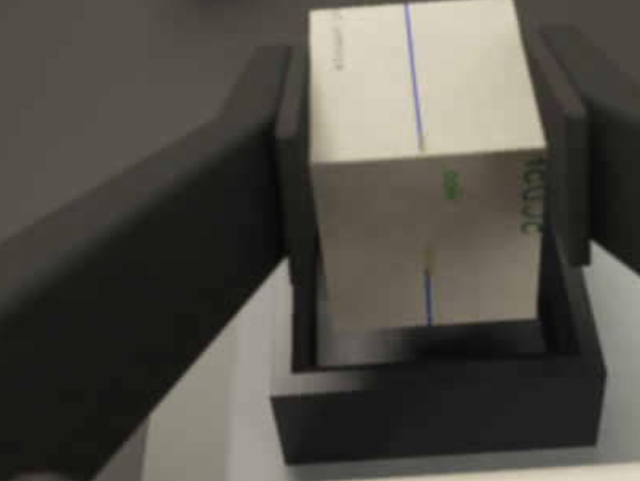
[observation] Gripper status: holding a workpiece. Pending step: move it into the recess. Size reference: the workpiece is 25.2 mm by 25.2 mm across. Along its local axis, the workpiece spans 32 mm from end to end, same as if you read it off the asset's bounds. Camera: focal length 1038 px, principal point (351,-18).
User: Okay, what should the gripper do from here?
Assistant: It's lined up and straight, so slide it straight in.

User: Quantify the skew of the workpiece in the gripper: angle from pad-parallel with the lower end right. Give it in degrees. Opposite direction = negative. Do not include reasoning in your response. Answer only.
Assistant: 0

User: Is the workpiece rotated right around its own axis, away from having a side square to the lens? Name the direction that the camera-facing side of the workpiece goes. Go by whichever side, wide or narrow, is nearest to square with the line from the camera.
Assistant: yes

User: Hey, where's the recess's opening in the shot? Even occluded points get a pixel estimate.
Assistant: (423,245)

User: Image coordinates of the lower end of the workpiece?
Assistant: (425,242)

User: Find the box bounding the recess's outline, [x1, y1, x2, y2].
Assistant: [306, 149, 562, 358]

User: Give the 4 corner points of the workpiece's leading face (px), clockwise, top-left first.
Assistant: (331,176), (506,164), (535,318), (333,332)

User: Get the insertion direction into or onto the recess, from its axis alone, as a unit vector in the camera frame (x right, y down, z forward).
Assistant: [0.07, 0.77, 0.63]

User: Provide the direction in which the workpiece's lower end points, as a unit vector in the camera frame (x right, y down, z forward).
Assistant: [0.07, 0.78, 0.63]

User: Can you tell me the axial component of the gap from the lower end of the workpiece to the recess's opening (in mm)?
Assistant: 1.4 mm

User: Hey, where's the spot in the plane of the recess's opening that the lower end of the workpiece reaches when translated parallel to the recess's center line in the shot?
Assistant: (426,248)
